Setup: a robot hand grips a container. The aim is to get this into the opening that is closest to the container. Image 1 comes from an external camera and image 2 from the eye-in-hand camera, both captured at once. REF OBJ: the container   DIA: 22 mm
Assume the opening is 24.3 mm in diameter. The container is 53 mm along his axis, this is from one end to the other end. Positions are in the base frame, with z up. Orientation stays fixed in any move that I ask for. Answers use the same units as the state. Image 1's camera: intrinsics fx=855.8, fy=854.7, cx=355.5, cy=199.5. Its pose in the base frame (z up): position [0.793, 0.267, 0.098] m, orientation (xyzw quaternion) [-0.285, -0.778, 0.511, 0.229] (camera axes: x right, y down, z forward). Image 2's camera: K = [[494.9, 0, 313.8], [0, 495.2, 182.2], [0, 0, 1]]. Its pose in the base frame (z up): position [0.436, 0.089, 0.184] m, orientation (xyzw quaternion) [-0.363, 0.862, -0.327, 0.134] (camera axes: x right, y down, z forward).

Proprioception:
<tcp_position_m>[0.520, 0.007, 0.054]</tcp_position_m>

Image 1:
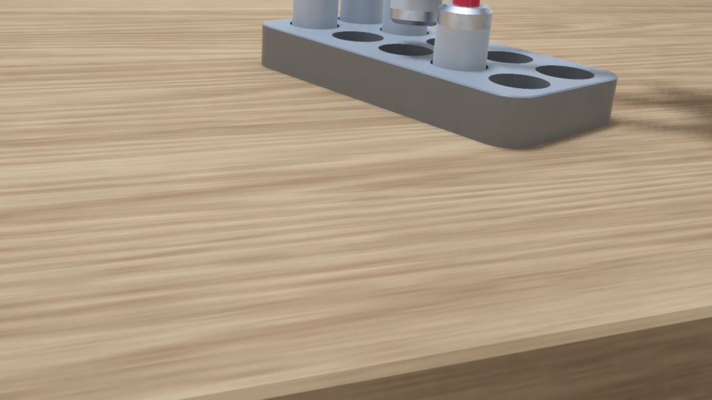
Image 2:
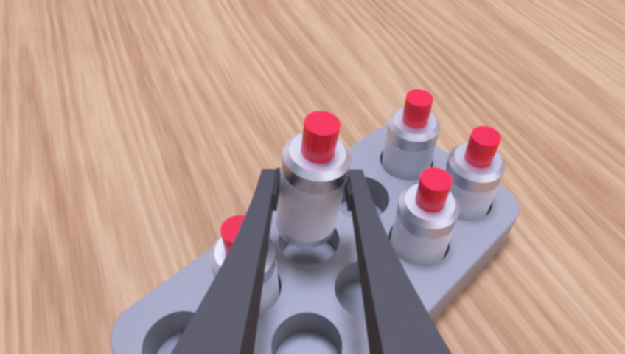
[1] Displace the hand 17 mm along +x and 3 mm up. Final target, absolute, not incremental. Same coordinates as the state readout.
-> [0.537, 0.007, 0.057]

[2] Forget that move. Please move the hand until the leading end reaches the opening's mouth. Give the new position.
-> [0.521, 0.004, 0.042]
